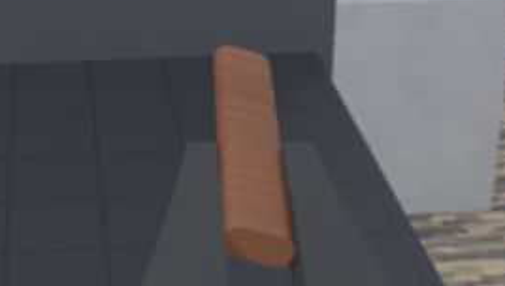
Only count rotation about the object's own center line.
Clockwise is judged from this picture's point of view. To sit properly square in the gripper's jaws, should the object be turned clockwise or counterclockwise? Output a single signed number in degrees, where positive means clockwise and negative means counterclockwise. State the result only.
-17
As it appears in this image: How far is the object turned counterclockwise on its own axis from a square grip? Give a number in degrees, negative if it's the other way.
-17
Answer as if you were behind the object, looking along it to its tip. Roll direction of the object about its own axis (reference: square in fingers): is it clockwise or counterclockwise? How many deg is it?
17 degrees clockwise
